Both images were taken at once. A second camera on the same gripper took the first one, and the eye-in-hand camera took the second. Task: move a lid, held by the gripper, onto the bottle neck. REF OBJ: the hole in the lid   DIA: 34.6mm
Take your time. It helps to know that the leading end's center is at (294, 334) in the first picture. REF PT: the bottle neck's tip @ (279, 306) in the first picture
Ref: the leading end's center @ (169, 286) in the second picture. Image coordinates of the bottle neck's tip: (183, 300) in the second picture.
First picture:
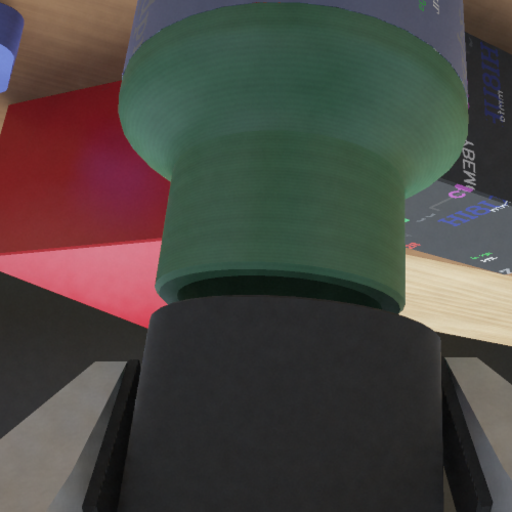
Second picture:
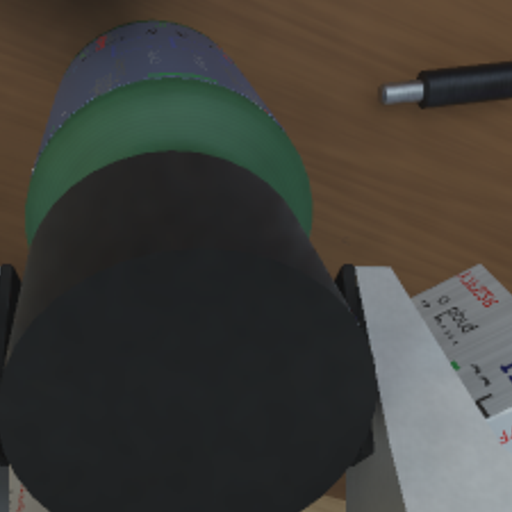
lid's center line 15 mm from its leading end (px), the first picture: (285, 451)
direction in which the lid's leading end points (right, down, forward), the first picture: [0.08, -0.92, 0.39]
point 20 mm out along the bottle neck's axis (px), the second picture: (197, 384)
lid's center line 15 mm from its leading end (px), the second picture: (179, 349)
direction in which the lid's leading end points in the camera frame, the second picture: [-0.09, -0.48, 0.87]
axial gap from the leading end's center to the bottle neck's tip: 0.0029 m
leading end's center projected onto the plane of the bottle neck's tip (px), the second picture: (167, 277)
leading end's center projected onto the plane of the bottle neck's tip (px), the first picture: (295, 314)
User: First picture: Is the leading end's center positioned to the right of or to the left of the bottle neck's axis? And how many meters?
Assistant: 0.0023 m right
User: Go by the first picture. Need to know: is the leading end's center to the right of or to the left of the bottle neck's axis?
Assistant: right
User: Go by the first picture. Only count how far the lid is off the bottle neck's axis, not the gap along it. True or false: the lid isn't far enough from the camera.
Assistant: False
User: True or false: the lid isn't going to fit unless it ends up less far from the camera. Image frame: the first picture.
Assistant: True
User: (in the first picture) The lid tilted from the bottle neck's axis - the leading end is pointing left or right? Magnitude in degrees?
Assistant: 1° right
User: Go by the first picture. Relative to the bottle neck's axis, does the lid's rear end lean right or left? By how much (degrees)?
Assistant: 1° left
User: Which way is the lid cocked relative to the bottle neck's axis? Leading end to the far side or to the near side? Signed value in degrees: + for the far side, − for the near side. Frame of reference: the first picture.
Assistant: 0
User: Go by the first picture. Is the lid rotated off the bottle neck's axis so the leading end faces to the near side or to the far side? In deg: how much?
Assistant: 0°
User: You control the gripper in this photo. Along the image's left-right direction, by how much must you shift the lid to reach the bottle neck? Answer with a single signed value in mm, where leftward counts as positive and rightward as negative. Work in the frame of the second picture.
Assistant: -1.7 mm
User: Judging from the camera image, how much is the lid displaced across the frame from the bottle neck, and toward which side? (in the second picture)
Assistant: 1.7 mm toward the left
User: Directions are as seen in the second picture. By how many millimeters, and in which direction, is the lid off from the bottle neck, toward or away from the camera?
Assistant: 4.1 mm toward the camera
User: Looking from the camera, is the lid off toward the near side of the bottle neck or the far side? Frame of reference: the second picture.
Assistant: Near side
